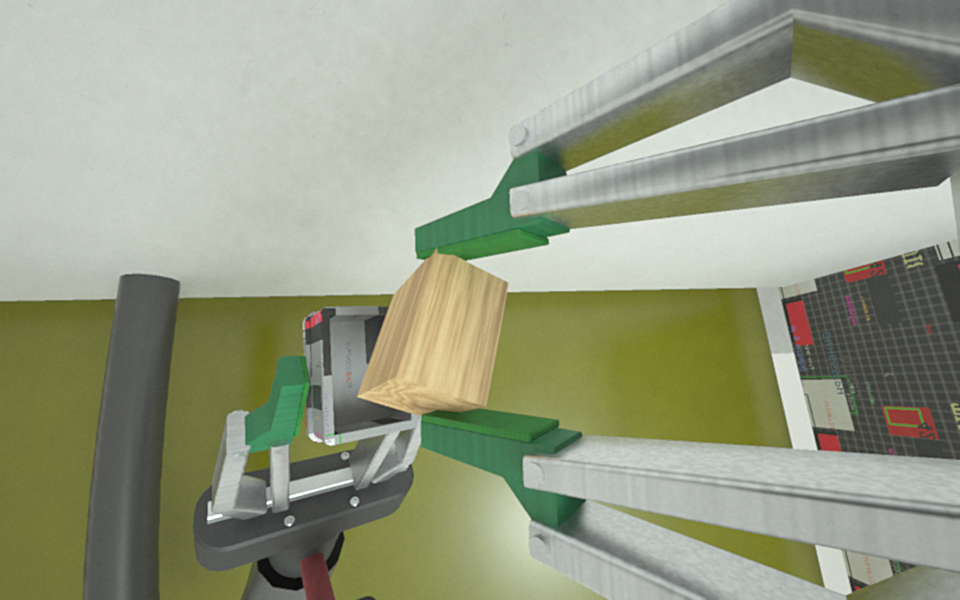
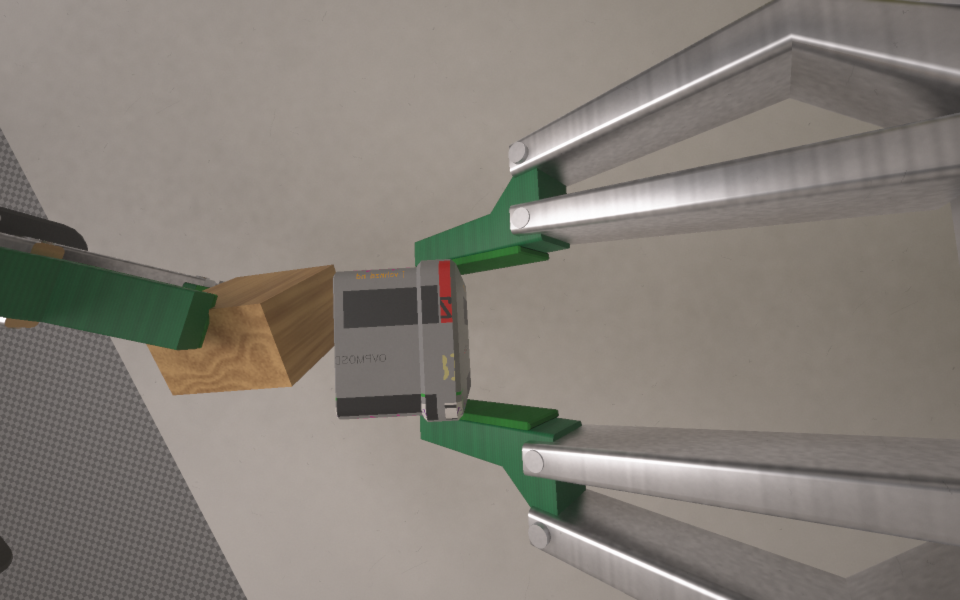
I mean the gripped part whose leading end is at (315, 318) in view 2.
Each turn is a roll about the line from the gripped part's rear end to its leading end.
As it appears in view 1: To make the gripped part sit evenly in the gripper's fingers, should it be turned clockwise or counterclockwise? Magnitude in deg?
24° counterclockwise
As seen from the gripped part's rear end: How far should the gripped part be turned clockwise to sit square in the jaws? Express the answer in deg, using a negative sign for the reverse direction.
-24
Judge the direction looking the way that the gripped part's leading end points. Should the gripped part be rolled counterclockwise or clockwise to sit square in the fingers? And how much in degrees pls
24° counterclockwise
